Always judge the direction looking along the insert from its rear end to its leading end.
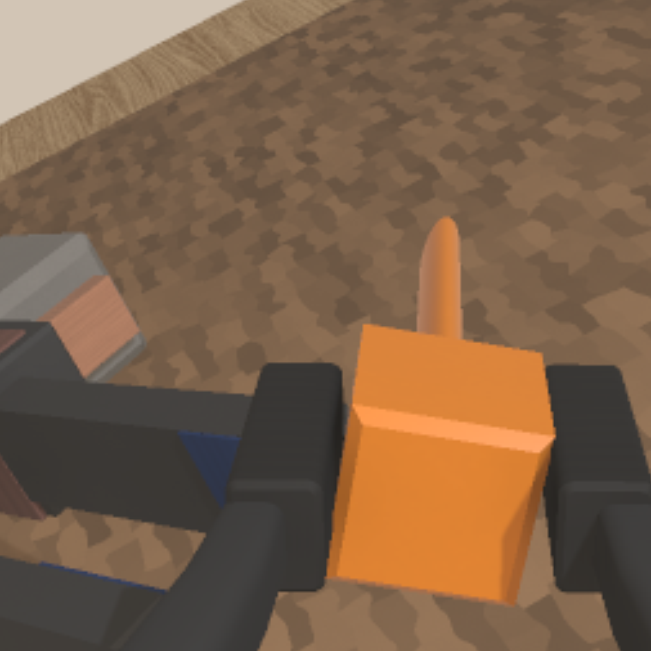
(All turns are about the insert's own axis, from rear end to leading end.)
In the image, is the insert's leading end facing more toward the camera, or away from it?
Away
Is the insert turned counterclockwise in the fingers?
No
